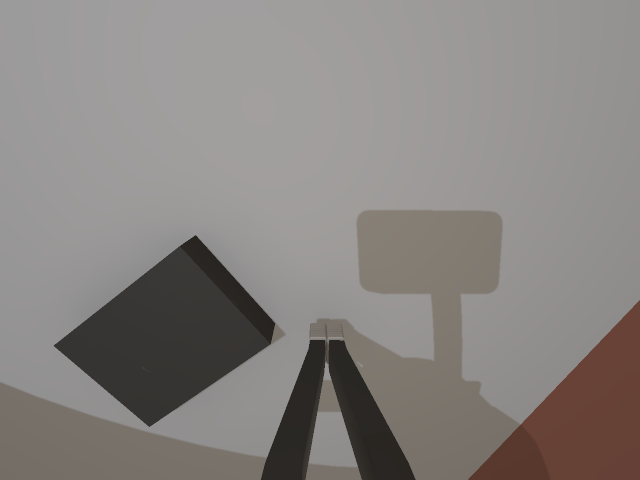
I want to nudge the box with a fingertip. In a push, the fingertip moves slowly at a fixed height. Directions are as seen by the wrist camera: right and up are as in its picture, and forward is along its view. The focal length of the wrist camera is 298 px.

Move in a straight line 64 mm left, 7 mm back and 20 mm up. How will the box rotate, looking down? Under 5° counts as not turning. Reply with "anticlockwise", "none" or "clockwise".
anticlockwise

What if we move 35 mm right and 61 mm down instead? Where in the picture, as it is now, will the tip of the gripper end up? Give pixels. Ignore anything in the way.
[386, 441]
